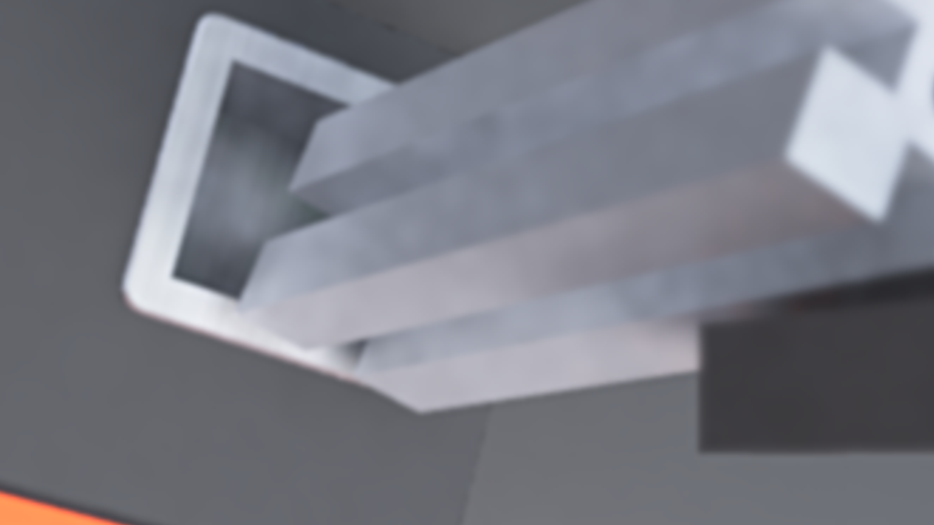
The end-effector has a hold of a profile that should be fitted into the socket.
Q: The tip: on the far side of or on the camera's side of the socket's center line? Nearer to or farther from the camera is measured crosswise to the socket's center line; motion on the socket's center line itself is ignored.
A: Far side
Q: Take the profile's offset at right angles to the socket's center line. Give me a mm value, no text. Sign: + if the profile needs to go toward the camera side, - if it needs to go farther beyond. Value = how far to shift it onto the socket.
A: 2.8
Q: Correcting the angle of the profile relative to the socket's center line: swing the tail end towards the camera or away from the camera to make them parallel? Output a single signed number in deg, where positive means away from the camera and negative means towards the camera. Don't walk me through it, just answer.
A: -6
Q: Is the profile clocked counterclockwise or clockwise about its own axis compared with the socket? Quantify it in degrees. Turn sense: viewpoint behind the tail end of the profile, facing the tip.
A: 9° clockwise
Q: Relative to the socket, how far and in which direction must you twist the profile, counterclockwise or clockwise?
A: Twist it 9° counterclockwise.
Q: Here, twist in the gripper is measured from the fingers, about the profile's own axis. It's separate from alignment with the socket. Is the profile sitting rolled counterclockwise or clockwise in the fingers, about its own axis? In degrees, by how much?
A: 25° clockwise
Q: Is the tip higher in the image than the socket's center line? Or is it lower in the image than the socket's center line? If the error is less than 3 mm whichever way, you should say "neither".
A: Lower
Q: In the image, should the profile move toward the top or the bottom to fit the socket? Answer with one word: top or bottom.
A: top
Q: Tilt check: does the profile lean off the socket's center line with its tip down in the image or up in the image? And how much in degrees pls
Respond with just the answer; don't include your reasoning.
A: 1° down
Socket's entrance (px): [309, 206]
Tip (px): [369, 268]
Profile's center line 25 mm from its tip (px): [502, 229]
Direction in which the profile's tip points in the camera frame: [-0.57, 0.05, 0.82]
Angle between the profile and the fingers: 3°
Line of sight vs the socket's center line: 20°
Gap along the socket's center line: 2.7 mm
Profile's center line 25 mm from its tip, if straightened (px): [478, 242]
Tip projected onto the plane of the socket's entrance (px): [359, 270]
